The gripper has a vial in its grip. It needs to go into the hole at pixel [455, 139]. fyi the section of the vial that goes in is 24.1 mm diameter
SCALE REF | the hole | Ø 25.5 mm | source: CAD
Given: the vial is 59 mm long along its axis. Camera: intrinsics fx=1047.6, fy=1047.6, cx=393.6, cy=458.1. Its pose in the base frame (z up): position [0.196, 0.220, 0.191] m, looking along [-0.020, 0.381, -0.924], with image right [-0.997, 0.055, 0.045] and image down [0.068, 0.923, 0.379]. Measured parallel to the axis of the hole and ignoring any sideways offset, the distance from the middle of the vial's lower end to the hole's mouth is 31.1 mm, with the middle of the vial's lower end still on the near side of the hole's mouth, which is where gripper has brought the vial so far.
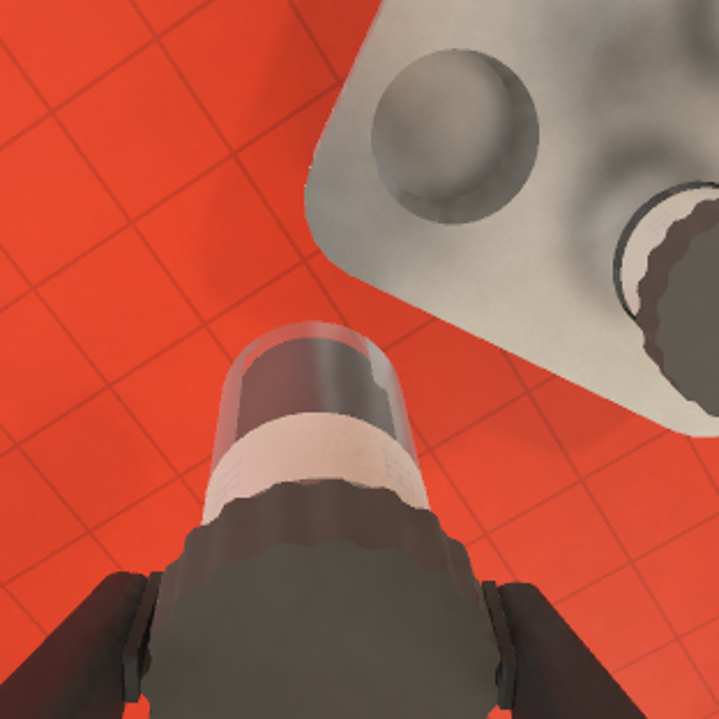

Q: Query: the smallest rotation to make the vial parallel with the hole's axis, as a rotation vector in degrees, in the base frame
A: [5, 2, 0]
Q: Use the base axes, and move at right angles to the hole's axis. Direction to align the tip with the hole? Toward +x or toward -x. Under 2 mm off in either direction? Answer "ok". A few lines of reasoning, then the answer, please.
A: Move to the right ≈ 21.6 mm, along [-1.00, 0.06, 0.00]
Move toward the bottom of the picture ≈ -31.1 mm, along [0.06, 1.00, 0.00]
x: 21.6 × -1.0 + -31.1 × 0.06 = -23.5 mm
Final answer: -x
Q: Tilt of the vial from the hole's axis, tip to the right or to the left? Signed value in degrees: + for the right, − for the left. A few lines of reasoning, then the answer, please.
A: Tip at [312, 404]
50 mm back along its center line: [321, 628]
If it were straight, that would be at [297, 589]
The difference has a component of 22.7 px to the right
At about 11.07 px/mm, that's 22.7 / 11.07 = 2.1 mm
Its tail end leans asin(2.1 / 50) = 2° that way, so its tip points to the left
Final answer: -2
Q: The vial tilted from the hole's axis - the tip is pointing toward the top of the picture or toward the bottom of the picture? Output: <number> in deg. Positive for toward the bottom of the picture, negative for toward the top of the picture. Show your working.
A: Tip at [312, 404]
50 mm back along its center line: [321, 628]
If it were straight, that would be at [297, 589]
The difference has a component of 40.8 px toward the bottom of the picture
At about 9.62 px/mm, that's 40.8 / 9.62 = 4.2 mm
Its tail end leans asin(4.2 / 50) = 5° that way, so its tip points toward the top of the picture
Final answer: -5
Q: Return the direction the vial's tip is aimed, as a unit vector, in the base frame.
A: [0.04, -0.09, -1.00]
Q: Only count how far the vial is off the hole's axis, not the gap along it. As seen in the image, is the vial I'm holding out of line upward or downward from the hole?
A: downward
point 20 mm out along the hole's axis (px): [470, 154]
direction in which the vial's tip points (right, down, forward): [-0.09, -0.46, 0.89]
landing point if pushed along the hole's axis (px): [317, 340]
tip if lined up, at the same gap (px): [480, 164]
